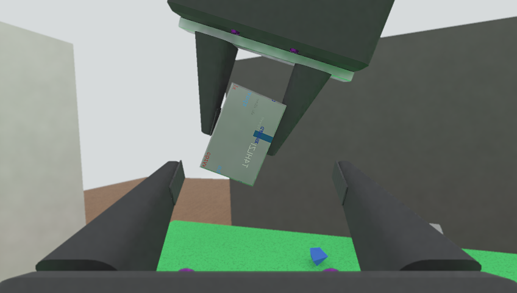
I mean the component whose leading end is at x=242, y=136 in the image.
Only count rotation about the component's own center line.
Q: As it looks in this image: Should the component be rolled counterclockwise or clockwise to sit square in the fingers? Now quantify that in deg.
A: 4.7 degrees counterclockwise

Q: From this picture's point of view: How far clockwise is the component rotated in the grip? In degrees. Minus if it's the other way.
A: 4.7

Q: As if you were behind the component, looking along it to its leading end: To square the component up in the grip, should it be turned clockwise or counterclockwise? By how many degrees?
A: 4.7 degrees clockwise

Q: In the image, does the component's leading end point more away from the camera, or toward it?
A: Toward
